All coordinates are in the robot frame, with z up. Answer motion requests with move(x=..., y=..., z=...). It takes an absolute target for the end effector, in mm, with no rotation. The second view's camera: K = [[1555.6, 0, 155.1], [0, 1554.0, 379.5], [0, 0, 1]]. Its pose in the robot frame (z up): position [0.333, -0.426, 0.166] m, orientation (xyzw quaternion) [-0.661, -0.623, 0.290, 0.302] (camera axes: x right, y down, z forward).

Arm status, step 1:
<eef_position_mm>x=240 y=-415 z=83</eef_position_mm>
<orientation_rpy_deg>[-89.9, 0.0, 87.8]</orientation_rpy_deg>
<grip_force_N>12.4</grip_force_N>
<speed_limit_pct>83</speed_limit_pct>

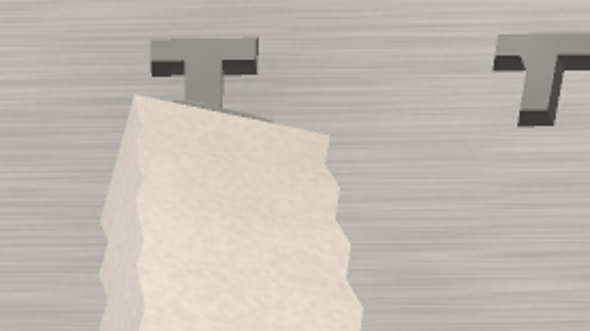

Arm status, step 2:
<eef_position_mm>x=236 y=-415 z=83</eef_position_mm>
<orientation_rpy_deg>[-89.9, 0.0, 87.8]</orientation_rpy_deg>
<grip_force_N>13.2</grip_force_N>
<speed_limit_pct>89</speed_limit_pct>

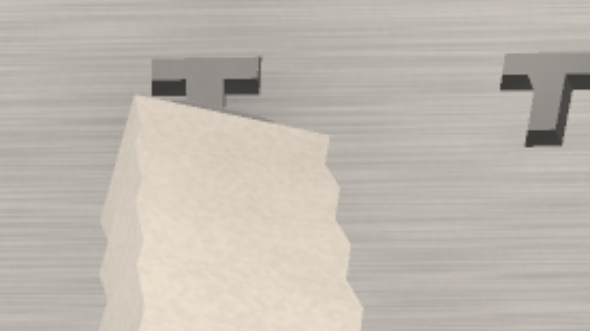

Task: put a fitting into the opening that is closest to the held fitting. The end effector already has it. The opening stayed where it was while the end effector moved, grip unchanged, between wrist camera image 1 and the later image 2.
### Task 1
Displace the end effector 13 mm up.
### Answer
move(x=236, y=-415, z=96)

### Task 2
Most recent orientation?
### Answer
[-89.9, 0.0, 87.8]
